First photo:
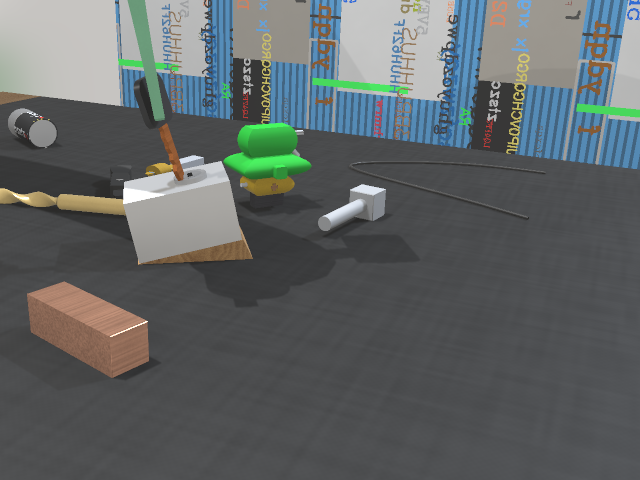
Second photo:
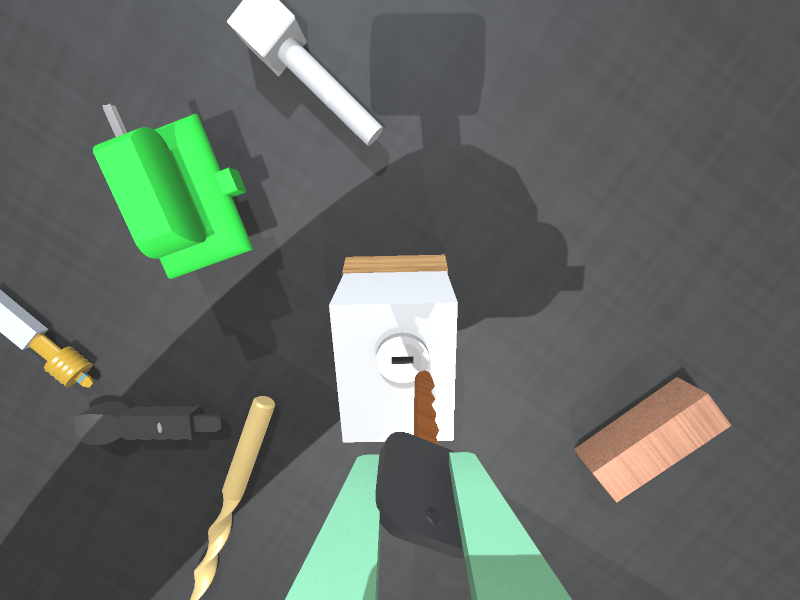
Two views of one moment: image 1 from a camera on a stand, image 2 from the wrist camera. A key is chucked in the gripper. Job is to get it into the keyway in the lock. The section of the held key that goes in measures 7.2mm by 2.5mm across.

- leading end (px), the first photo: x=180, y=180
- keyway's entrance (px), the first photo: x=189, y=174
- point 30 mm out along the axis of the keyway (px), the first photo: x=177, y=122
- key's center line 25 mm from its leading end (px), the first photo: x=166, y=136
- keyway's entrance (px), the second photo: x=402, y=360
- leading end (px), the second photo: x=425, y=373
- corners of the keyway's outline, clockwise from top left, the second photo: x=391, y=356, x=413, y=356, x=413, y=363, x=391, y=363
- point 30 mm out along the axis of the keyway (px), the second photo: x=402, y=417
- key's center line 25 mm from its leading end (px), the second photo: x=427, y=427
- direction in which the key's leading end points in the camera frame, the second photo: [0.04, -0.45, 0.89]
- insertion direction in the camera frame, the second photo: [0.01, -0.37, 0.93]
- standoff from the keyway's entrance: 0.3 mm
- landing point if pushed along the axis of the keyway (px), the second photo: x=425, y=373
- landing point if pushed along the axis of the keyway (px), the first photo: x=181, y=180
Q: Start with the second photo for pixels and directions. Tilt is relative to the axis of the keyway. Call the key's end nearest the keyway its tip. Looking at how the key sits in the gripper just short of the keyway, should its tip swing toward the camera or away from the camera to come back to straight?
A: Its tip should swing 5° away from the camera.
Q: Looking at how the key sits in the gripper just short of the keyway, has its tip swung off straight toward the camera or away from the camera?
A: Its tip has swung 5° toward the camera.
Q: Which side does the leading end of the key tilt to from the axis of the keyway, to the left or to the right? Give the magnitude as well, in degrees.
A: 2 deg right
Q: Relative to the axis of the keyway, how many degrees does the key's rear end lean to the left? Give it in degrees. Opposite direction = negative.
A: 2
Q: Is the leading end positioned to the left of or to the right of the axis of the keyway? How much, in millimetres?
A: 7.6 mm right
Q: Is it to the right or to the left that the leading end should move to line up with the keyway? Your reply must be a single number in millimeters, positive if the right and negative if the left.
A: -7.6
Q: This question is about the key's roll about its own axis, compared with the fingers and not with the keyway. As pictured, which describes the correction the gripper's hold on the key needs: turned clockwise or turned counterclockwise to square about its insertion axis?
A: It needs to be turned counterclockwise.
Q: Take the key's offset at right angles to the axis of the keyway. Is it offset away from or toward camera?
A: Away
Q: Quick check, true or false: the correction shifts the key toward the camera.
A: True
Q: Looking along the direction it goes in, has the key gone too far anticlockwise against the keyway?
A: No
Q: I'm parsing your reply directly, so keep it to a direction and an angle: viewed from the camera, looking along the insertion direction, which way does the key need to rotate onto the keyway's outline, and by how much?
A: counterclockwise 28°
